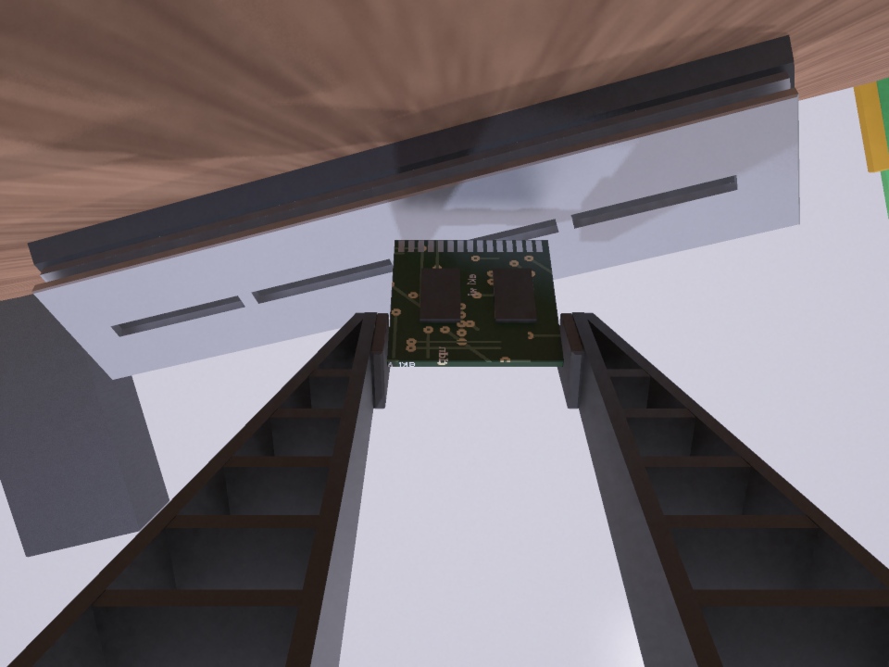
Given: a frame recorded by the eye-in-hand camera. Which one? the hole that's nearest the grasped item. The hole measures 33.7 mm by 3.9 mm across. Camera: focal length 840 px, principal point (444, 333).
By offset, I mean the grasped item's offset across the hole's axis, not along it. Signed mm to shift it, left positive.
-1.9 mm

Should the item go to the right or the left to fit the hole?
It should go to the right.

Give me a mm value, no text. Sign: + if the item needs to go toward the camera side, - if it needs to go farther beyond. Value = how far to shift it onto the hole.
-5.9

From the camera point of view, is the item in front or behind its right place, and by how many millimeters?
In front, 5.9 mm

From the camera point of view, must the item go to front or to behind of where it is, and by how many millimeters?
To behind, 5.9 mm

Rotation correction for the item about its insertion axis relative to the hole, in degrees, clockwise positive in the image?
-17
